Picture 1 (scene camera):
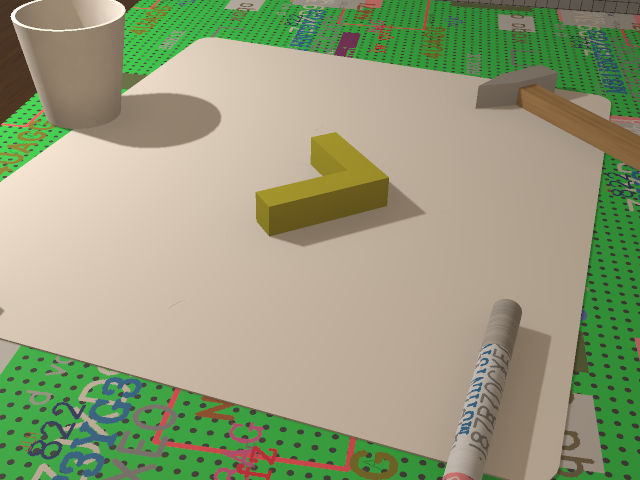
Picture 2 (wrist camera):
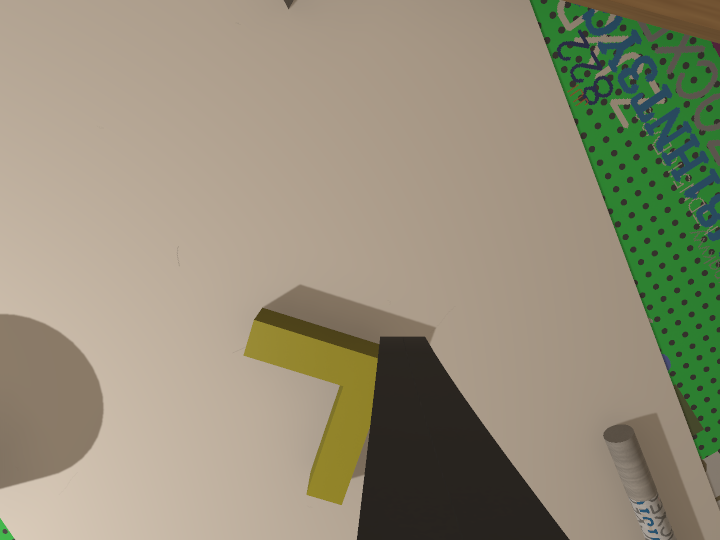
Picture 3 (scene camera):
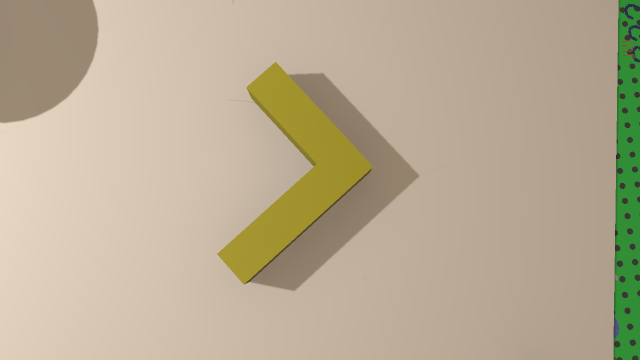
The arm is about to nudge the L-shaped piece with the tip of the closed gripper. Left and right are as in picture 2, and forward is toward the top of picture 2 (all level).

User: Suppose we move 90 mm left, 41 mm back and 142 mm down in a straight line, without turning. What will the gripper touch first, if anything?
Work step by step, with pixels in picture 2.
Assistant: Path of the gripper's tip: [402, 343] to [227, 324]
Height above the table: 134 mm to -8 mm
After 137 mm, a finger hits the L-shaped piece at [253, 322].
Answer: The L-shaped piece
